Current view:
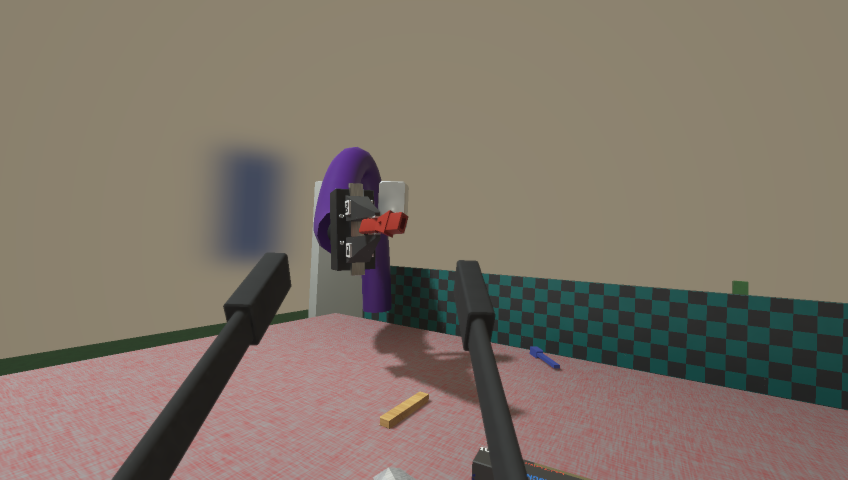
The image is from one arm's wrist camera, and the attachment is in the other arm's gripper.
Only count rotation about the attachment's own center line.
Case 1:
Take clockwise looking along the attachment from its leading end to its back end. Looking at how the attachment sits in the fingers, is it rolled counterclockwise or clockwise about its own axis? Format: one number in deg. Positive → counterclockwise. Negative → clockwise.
-23
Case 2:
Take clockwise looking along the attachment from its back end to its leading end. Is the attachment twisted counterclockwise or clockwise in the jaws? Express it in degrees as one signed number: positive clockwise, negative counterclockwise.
-23
